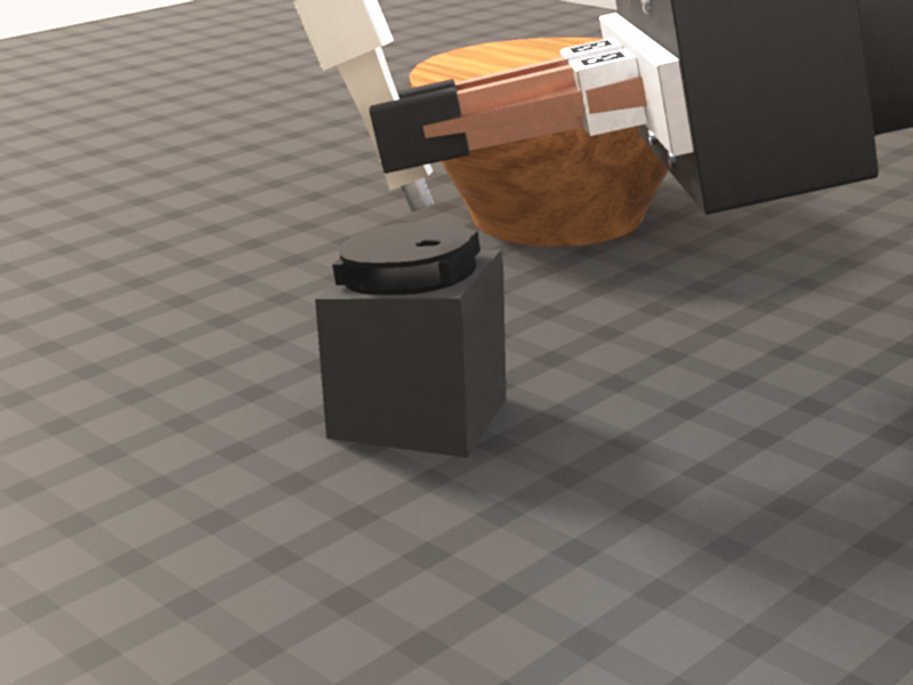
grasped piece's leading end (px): [422, 207]
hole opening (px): [428, 243]
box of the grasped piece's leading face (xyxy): [411, 202, 434, 212]
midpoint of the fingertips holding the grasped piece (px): [377, 134]
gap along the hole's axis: 0.011 m
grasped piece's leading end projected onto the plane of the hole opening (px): [428, 243]
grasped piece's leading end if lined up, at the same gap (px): [422, 207]
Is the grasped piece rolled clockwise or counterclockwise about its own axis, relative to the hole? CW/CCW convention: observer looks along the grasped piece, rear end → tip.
counterclockwise
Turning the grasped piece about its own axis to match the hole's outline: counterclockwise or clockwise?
clockwise
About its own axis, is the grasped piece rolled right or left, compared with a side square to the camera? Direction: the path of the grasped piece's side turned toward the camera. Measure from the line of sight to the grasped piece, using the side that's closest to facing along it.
left
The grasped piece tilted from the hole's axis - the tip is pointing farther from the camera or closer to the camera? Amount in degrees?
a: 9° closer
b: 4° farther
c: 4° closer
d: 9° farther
a
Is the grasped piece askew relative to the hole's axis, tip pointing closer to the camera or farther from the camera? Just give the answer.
closer
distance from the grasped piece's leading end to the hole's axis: 0.000 m
